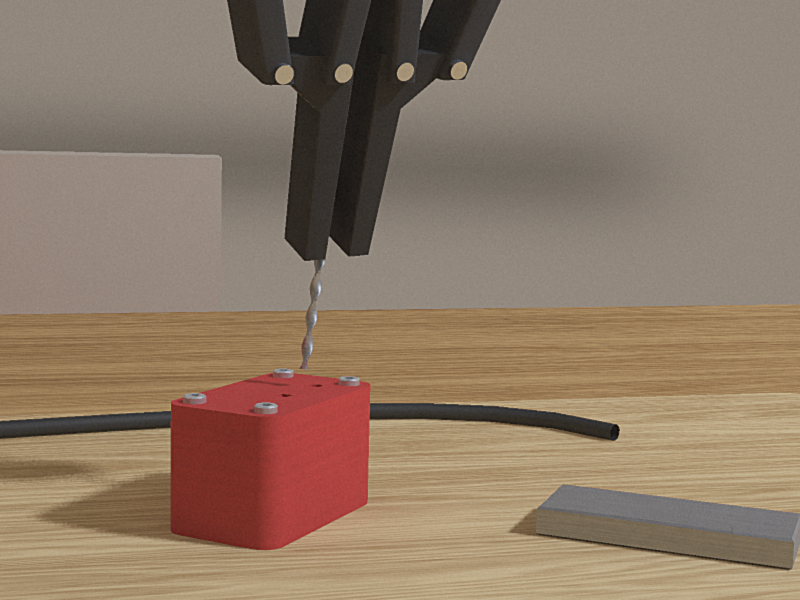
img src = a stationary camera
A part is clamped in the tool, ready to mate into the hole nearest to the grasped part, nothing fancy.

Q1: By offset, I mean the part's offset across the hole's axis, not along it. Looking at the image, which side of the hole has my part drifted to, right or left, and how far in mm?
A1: Left, 3 mm

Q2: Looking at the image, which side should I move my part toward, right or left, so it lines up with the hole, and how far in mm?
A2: Right, 3 mm

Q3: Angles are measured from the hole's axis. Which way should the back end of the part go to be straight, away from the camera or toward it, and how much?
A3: Toward the camera, 7.2 degrees.

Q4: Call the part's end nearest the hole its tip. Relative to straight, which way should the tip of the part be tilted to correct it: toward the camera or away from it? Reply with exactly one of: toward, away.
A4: away

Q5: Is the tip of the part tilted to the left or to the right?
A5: The tip is tilted to the left.

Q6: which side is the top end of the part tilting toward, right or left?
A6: right
